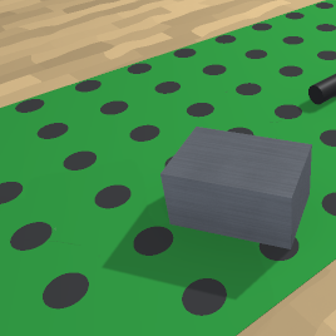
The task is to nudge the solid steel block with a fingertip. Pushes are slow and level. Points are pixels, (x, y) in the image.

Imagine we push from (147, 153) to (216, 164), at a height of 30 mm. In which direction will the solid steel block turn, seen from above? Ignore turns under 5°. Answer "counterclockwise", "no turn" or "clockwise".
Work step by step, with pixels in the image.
In the image, it goes mostly right.
The center of mass is at (240, 184). Projected to the push's height, it's at (239, 168).
The push's line passes through the center of mass.
Pushing right, through the center of mass, slides it with almost no turn.
Answer: no turn
